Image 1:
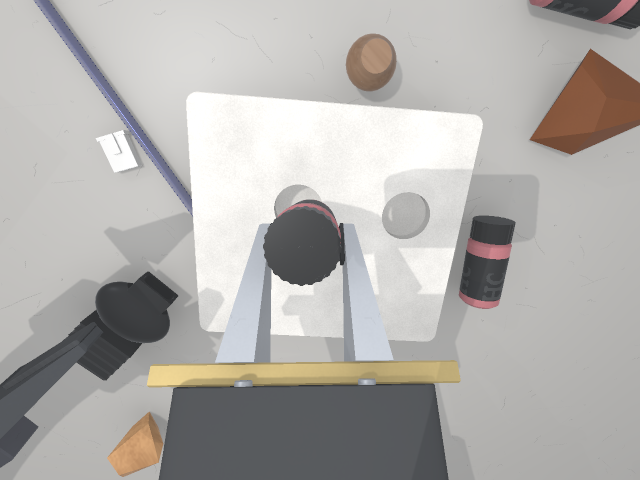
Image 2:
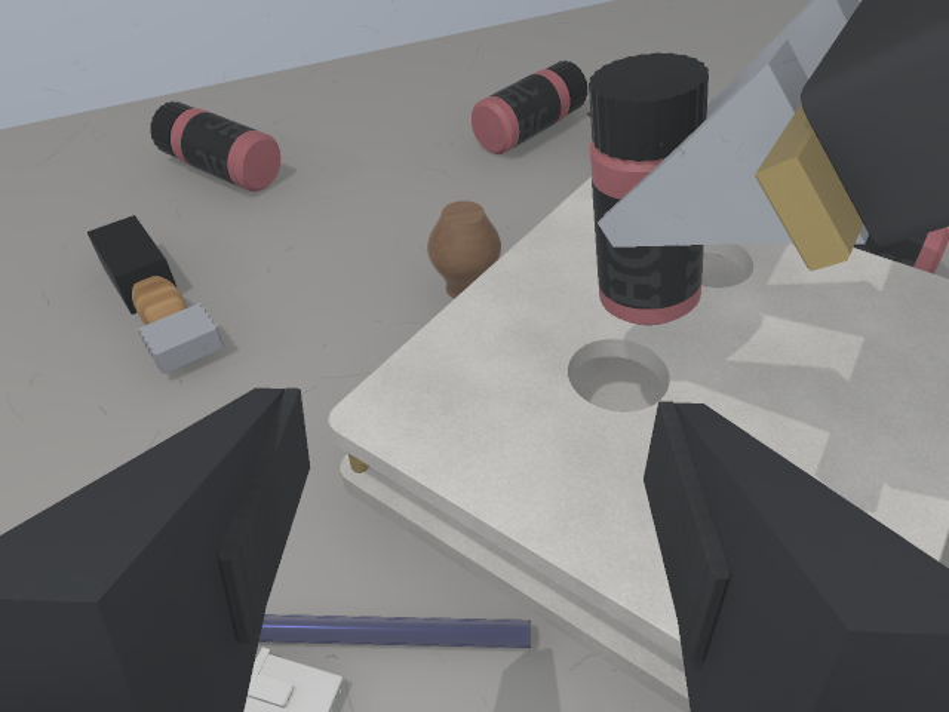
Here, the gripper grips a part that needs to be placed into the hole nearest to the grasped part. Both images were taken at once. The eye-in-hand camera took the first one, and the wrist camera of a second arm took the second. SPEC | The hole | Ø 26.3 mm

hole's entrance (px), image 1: [298, 209]
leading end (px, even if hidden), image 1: [310, 224]
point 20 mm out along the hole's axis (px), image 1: [296, 218]
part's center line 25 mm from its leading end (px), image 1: [307, 232]
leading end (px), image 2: [649, 298]
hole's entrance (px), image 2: [618, 373]
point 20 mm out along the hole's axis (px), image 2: [628, 316]
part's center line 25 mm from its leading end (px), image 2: [648, 209]
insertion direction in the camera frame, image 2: [0.02, 0.71, 0.71]
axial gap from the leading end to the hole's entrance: 22.0 mm
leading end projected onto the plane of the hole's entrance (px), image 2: [637, 362]
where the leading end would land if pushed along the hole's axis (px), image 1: [310, 213]

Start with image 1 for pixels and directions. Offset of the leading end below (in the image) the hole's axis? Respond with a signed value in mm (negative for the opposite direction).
2.5

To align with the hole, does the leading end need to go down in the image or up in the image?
up

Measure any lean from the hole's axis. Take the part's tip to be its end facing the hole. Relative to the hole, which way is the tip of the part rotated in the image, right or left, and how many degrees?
Right, 2 degrees

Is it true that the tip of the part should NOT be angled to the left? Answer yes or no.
no

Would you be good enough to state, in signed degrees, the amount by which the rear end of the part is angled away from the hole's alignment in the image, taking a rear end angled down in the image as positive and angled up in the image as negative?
-9°

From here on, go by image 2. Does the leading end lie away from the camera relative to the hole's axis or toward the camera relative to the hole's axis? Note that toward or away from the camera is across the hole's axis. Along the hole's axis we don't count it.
away

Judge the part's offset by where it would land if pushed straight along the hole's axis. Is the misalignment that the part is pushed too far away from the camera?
Yes
